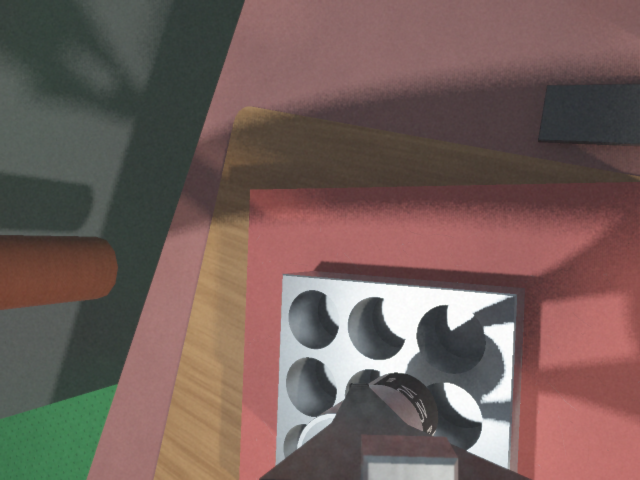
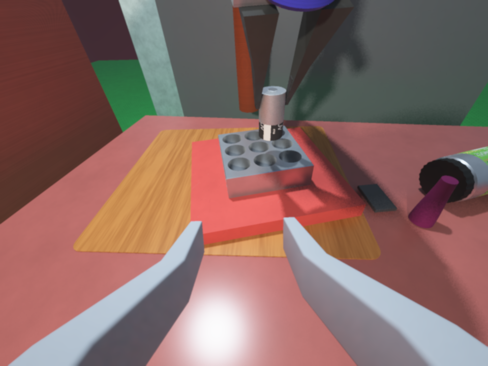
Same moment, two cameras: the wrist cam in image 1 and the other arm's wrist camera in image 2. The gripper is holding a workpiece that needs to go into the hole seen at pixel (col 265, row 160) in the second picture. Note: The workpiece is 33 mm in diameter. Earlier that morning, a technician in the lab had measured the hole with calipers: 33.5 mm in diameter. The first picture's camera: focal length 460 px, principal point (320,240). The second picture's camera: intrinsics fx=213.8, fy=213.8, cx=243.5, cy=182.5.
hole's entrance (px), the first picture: (446,417)
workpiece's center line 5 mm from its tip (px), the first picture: (396,413)
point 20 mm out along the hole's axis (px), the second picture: (265,148)
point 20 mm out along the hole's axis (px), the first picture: (435,432)
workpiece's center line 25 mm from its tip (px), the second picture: (271,118)
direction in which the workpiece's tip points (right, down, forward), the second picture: [0.04, 0.75, 0.66]
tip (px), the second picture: (270,135)
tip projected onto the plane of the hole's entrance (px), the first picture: (422,390)
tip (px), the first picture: (400,410)
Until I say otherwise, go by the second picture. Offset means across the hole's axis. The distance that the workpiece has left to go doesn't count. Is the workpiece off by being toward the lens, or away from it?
Away from the lens, 14.7 mm.
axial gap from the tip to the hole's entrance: 32.3 mm
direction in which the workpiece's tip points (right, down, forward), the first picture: [0.47, 0.03, 0.88]
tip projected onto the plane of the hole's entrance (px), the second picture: (270,154)
